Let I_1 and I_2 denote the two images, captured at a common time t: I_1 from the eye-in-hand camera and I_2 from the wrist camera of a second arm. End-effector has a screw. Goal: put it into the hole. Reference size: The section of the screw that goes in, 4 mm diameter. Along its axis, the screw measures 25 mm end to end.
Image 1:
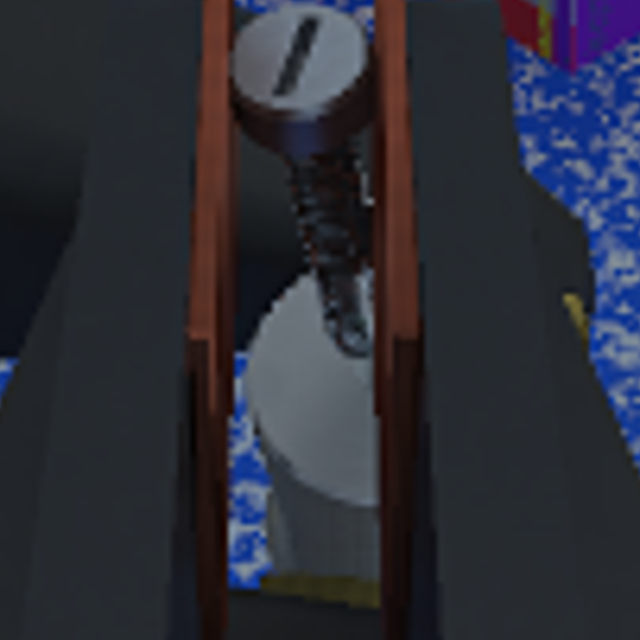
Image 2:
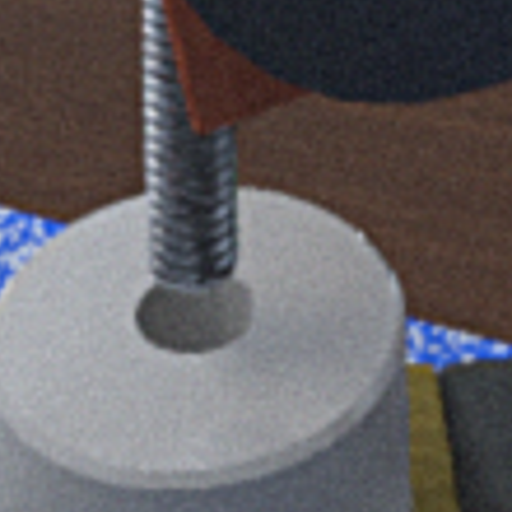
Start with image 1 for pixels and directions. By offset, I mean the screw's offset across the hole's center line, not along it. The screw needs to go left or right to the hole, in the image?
Right
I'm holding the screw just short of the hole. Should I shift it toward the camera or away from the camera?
I should shift it toward the camera.
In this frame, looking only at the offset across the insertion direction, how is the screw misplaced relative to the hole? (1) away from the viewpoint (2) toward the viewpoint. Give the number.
1
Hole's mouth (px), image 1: (405, 364)
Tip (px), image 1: (363, 331)
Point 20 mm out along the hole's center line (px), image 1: (360, 160)
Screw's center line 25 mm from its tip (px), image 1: (298, 57)
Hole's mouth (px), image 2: (195, 310)
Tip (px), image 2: (194, 265)
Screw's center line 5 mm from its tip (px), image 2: (191, 152)
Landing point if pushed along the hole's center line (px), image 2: (197, 342)
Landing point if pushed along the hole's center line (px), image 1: (371, 363)
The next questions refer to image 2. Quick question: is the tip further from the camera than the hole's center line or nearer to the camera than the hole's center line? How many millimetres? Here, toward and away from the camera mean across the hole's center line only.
Nearer, 2 mm
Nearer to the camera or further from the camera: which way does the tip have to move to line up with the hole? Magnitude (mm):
Further, 2 mm
